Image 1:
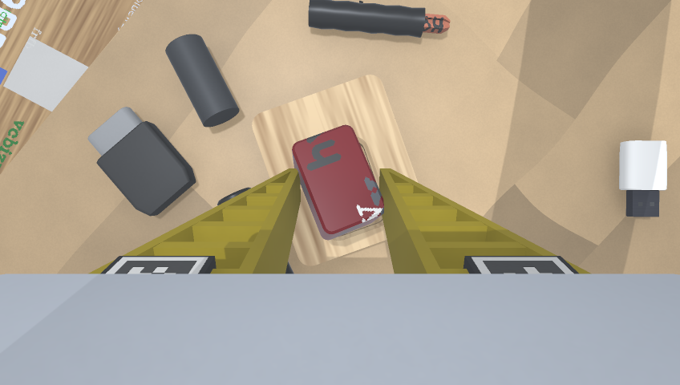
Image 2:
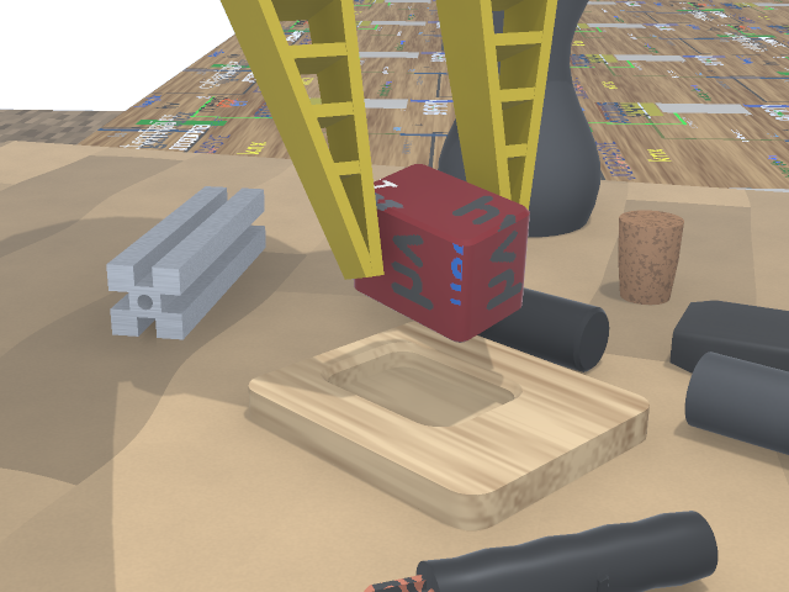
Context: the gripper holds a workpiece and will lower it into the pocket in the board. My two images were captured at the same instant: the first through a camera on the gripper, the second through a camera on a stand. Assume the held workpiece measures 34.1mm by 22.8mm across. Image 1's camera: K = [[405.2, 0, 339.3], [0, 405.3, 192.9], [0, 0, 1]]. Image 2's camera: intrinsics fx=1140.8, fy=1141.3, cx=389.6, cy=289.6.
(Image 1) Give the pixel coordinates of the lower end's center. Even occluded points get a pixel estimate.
(334, 192)

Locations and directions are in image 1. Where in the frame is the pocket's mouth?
(345, 188)

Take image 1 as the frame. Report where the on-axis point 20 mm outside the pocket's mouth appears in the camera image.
(346, 187)

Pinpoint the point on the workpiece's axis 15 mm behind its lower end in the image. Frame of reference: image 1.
(336, 183)

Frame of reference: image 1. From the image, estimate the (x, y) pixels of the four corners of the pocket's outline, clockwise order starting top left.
(301, 157), (360, 136), (390, 219), (331, 240)

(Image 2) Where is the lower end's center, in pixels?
(436, 298)

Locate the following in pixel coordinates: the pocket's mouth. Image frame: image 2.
(419, 381)

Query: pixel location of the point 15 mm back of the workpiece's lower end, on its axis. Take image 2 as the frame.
(439, 240)

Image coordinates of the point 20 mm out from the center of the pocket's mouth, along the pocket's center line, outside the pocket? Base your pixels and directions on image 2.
(421, 299)

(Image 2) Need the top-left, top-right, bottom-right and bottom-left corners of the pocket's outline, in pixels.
(318, 372), (403, 341), (524, 389), (440, 428)

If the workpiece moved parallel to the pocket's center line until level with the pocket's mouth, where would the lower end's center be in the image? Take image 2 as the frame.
(435, 374)

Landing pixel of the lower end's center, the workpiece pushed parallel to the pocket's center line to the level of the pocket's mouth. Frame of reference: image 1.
(334, 192)

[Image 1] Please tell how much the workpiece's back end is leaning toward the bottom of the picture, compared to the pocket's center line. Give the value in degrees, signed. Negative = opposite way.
-11

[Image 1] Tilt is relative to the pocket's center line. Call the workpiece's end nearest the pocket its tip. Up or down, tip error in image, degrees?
Down 11°

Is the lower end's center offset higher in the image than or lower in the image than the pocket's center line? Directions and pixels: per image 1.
lower

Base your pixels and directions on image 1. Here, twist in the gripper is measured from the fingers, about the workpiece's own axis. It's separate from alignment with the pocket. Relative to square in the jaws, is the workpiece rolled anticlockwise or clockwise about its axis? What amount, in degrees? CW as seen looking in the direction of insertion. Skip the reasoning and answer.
22° anticlockwise

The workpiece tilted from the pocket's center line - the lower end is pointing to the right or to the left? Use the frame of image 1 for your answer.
left

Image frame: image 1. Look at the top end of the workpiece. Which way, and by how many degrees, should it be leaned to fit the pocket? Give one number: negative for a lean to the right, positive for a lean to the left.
+4°

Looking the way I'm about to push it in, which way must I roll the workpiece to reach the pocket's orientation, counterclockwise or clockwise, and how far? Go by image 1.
Clockwise, 2°.

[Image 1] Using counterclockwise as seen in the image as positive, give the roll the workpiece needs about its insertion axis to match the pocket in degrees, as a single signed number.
-2

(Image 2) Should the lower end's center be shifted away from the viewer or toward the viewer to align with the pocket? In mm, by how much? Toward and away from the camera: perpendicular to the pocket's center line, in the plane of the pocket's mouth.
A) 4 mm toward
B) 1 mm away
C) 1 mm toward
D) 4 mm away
A

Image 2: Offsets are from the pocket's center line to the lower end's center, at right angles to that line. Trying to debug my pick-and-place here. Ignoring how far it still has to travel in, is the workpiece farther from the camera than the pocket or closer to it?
Farther

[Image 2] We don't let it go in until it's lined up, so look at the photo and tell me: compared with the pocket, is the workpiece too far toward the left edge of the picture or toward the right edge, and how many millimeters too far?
Toward the right edge, 4 mm

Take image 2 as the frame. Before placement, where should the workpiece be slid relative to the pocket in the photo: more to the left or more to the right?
It should be slid more to the left.

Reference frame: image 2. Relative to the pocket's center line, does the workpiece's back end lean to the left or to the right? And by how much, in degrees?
1° right
